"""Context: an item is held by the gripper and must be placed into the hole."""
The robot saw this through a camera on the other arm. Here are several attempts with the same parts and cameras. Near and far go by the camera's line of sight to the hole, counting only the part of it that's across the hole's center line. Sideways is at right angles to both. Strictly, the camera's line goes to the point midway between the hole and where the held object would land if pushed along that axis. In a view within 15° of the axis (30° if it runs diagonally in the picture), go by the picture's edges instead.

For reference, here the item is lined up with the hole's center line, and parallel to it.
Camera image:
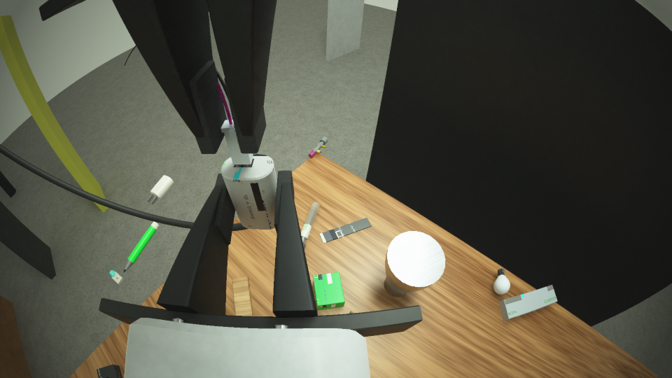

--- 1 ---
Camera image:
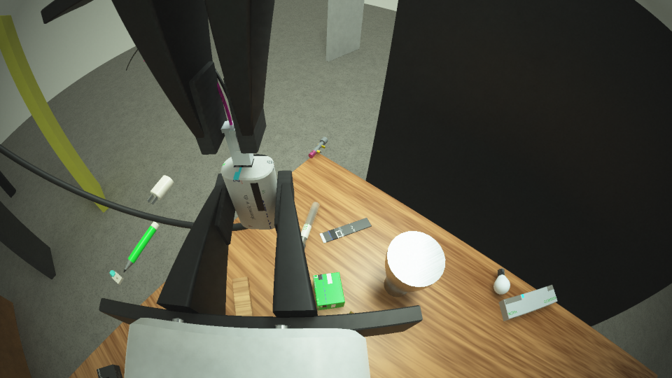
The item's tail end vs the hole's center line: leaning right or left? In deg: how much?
Left, 0.6°
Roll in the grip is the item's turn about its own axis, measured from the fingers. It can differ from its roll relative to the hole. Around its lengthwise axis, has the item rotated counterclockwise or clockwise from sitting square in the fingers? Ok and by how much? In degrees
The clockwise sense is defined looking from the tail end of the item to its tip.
0.0°
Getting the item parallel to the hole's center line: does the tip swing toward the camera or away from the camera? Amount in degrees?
Away, 1.2°
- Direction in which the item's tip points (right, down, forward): [-0.03, 0.67, 0.74]
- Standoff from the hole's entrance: 0.7 mm
